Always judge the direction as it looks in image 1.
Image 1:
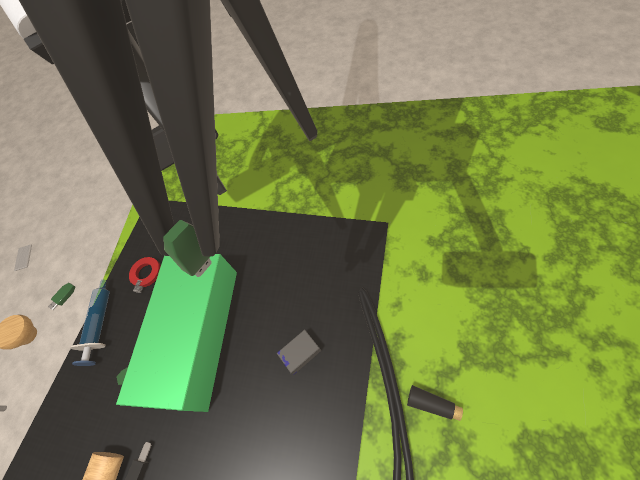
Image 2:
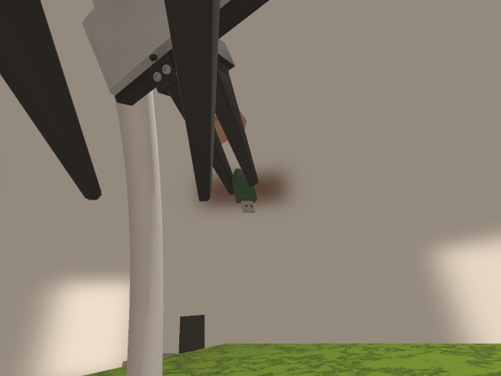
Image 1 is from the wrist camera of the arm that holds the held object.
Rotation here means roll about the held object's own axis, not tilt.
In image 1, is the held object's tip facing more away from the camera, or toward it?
Away
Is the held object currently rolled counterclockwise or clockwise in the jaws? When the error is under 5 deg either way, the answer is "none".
Clockwise
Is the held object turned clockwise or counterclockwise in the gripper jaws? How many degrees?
30 deg clockwise
